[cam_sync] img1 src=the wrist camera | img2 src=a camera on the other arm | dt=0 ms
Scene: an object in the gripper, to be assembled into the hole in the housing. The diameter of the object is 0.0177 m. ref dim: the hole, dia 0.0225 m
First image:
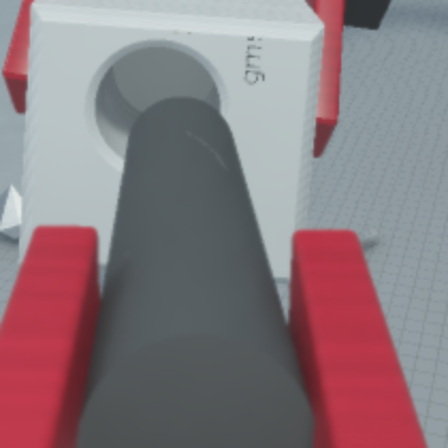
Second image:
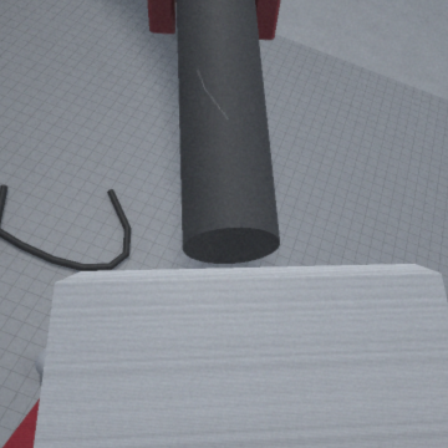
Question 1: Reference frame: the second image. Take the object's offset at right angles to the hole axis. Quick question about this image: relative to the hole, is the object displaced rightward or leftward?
It's displaced leftward.
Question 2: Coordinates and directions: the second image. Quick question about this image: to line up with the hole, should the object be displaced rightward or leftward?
It should be displaced rightward.
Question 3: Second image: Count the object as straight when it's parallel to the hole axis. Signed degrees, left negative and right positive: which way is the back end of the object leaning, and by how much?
-2°
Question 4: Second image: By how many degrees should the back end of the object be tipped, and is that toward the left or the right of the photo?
2°, toward the right.
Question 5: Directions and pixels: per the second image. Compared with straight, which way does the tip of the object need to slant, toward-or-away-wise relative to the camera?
Toward the camera
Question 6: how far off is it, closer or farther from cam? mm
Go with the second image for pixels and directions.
farther, 3 mm
